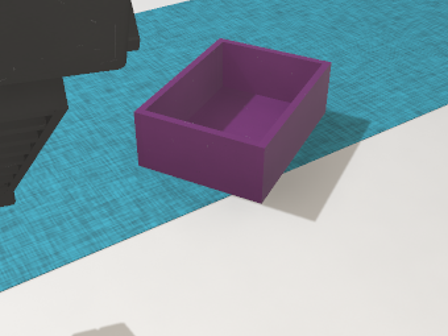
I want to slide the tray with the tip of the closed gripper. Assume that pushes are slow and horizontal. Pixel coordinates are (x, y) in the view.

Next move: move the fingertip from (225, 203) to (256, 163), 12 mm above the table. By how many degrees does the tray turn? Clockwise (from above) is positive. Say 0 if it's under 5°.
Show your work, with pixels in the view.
In the view, it goes mostly up.
The center of mass is at (238, 118).
The push's line passes right of the center of mass.
Pushing up, right of the center of mass, turns it counterclockwise.
Answer: -13
